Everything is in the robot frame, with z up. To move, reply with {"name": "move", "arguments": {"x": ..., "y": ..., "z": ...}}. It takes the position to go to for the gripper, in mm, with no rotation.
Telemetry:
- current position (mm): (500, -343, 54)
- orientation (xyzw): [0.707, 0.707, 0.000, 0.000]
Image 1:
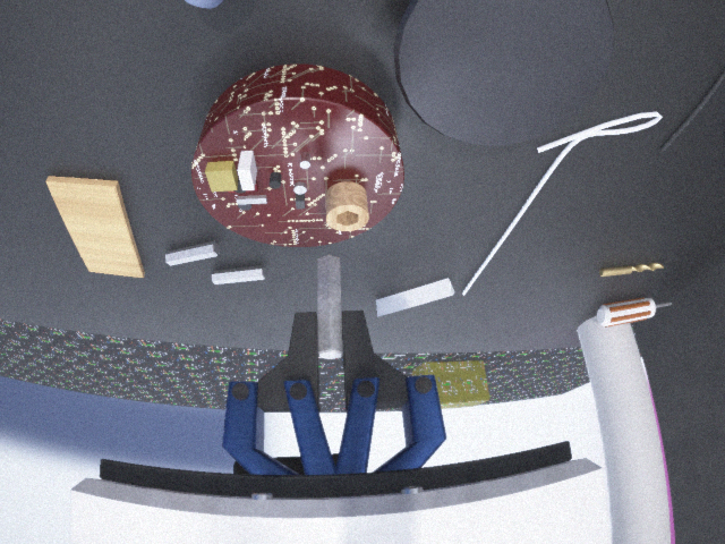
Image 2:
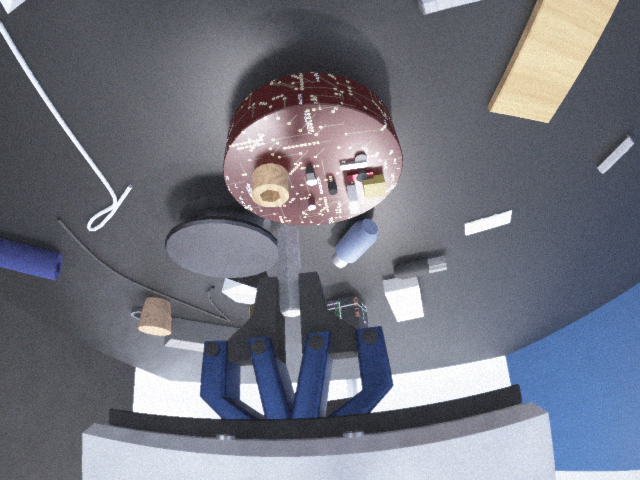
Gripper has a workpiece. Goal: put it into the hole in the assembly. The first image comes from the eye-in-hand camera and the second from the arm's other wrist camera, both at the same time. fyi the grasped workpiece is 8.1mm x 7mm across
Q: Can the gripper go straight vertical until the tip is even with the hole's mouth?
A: {"name": "move", "arguments": {"x": 500, "y": -343, "z": 37}}
